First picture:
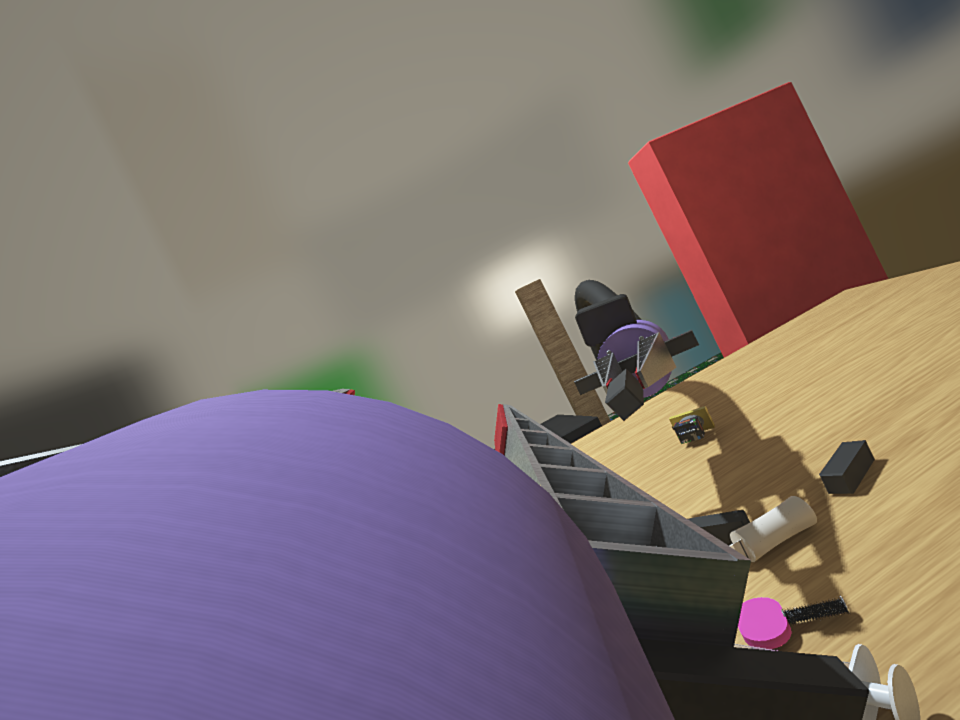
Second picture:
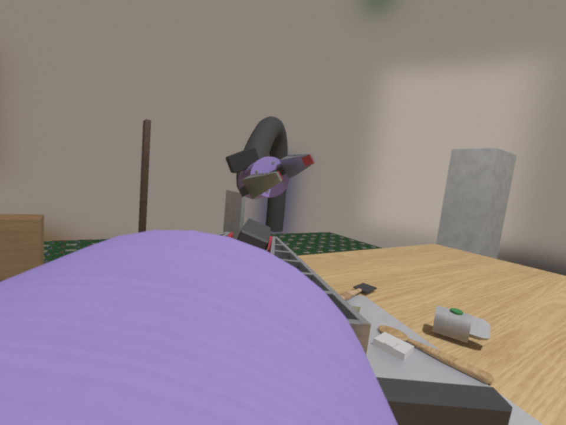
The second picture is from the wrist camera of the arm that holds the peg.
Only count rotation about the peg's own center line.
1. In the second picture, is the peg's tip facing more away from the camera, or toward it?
Away
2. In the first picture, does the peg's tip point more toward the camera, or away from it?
Toward
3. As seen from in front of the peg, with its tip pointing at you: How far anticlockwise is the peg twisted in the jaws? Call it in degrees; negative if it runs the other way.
18.2
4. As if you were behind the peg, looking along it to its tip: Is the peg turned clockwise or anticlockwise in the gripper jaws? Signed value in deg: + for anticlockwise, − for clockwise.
-18.2
